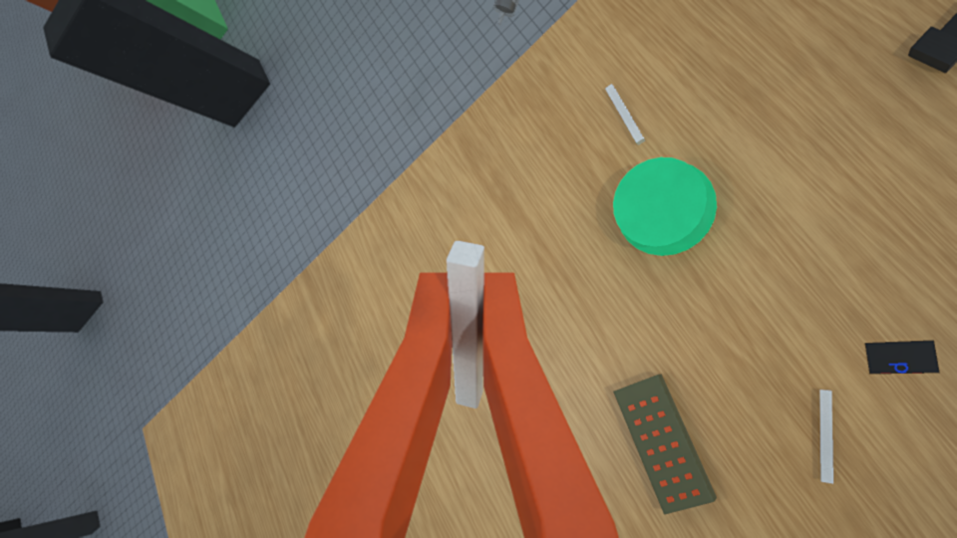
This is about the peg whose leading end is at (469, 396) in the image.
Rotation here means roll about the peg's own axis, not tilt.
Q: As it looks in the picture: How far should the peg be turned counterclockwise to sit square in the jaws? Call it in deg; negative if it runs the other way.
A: +16
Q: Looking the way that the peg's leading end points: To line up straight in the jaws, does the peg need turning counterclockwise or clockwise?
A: counterclockwise
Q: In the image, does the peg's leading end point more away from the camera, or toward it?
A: away
